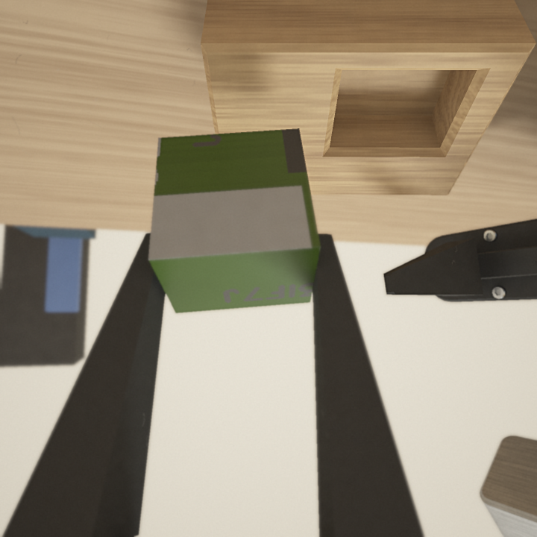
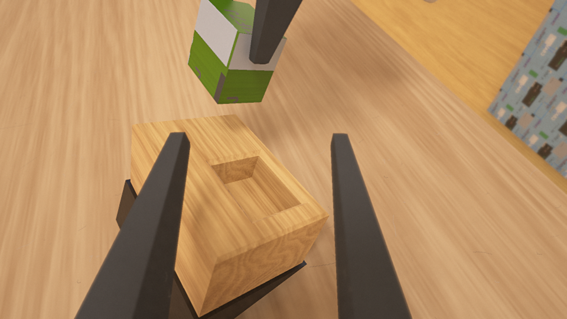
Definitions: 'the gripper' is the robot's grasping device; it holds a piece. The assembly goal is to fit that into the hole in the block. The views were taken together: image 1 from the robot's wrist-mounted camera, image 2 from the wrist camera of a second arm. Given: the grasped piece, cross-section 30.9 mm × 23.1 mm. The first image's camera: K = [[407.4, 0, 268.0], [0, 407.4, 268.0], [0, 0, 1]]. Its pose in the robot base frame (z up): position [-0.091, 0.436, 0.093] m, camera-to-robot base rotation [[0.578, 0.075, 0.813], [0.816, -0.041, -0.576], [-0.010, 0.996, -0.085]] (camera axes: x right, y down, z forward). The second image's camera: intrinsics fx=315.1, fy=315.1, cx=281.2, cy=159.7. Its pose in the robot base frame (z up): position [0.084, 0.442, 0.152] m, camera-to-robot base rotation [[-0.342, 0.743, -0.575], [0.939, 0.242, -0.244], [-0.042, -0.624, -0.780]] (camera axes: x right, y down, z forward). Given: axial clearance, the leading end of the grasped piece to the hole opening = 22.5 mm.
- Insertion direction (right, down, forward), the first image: [0.02, -0.87, 0.49]
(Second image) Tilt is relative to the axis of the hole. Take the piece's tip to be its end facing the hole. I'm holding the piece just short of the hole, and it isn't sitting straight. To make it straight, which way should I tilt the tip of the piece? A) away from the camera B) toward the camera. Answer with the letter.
B
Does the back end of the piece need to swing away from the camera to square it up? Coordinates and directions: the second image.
Yes
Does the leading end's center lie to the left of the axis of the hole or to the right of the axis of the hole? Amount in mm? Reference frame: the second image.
Left, 25.2 mm
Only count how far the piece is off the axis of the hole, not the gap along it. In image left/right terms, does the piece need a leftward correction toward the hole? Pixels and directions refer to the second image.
No
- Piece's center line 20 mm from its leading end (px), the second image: (236, 43)
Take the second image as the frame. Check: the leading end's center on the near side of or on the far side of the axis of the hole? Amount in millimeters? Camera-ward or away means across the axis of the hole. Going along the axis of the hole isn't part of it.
Far side, 35.5 mm
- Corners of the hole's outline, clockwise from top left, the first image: (342, 75), (478, 75), (441, 152), (329, 152)
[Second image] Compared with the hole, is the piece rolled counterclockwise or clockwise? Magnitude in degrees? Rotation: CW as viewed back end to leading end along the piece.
0.0 degrees
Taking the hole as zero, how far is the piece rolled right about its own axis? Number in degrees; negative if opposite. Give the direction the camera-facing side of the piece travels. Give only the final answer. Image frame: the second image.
0.0
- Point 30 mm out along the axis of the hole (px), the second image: (277, 122)
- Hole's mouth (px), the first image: (396, 117)
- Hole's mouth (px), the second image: (257, 181)
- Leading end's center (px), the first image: (233, 170)
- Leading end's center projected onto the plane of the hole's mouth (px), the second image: (215, 123)
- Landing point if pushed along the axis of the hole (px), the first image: (238, 107)
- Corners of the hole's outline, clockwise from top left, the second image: (211, 162), (259, 152), (303, 200), (253, 218)
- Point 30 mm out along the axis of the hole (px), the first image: (414, 204)
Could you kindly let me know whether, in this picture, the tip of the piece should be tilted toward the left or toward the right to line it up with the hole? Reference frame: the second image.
The tip should be tilted toward the right.
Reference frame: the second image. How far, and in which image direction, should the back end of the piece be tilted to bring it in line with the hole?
4.7° to the left
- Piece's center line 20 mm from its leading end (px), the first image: (237, 237)
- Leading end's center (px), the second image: (224, 83)
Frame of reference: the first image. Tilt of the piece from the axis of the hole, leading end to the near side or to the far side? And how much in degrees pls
Far side, 0.6 degrees
